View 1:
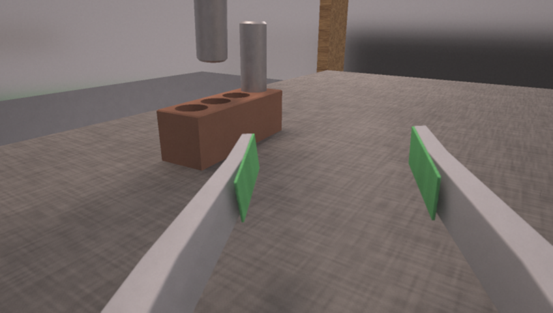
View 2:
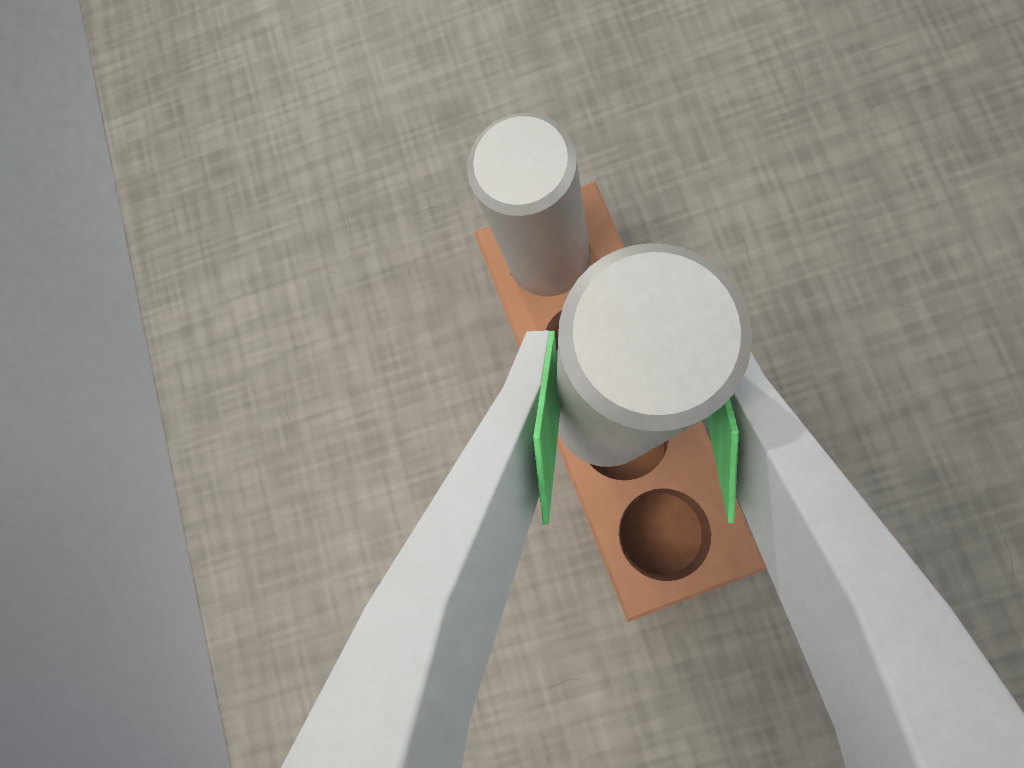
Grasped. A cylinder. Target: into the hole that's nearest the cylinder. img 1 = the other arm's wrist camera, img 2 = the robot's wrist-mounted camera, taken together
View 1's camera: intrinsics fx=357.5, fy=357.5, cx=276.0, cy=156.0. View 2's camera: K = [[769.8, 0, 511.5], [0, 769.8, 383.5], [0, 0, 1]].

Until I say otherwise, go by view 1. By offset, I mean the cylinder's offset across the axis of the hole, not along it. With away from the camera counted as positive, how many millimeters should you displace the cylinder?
-4 mm

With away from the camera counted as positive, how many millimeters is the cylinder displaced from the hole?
4 mm

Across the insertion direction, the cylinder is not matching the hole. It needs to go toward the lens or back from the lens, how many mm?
Toward the lens, 4 mm.

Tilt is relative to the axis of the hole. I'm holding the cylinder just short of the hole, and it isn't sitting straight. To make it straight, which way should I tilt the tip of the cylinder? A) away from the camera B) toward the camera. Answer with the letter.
B

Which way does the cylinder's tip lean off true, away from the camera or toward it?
Away

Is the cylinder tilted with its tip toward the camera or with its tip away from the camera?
It's tilted 5.7° with its tip away from the camera.

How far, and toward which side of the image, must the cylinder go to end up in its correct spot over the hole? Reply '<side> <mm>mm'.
right 1mm

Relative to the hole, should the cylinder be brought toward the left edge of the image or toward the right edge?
It should be brought toward the right edge.
